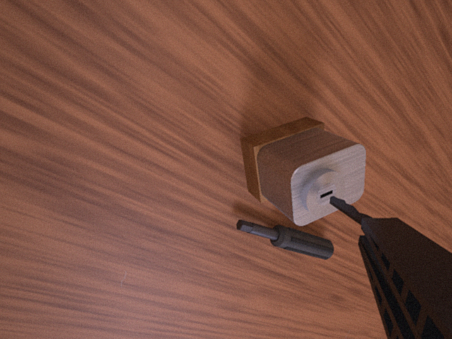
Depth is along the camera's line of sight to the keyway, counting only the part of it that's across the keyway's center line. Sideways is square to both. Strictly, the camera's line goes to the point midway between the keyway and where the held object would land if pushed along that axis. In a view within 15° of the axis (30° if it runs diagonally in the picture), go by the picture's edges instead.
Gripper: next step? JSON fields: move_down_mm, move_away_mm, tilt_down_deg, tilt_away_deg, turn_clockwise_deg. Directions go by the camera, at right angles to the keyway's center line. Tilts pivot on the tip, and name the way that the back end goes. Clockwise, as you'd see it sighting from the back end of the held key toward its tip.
{"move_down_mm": -0.1, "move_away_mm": 0.1, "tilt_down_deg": -1, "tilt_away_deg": -1, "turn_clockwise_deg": -8}
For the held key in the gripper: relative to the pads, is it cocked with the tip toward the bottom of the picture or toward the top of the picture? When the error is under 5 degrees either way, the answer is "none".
none
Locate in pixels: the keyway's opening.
[326, 194]
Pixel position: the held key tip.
[331, 197]
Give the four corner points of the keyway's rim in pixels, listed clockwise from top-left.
[320, 195], [332, 189], [332, 193], [320, 198]
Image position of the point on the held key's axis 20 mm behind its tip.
[359, 216]
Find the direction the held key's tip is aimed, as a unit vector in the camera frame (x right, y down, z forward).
[-0.42, -0.39, 0.82]
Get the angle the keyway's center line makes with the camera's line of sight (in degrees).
50.3 degrees
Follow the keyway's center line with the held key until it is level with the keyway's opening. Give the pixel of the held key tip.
[326, 194]
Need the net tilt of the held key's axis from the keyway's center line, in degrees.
1.9 degrees
